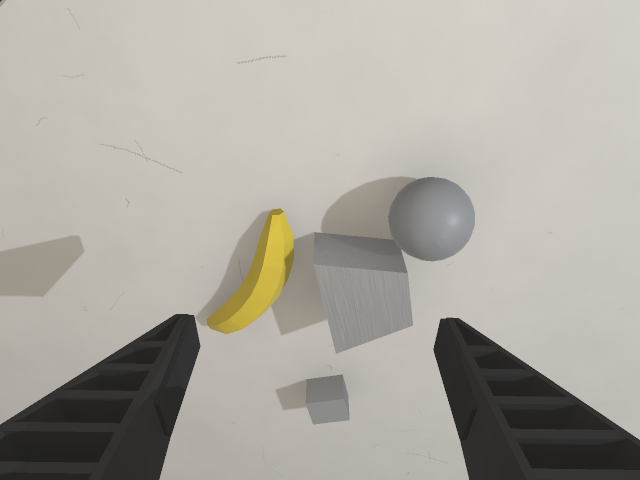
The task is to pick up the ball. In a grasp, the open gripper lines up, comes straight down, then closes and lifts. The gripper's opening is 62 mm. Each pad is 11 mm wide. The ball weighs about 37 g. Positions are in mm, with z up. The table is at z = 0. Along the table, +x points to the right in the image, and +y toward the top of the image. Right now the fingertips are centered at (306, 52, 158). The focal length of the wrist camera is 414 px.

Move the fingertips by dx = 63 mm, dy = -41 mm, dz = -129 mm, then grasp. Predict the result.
It's held firmly, and lifts cleanly.
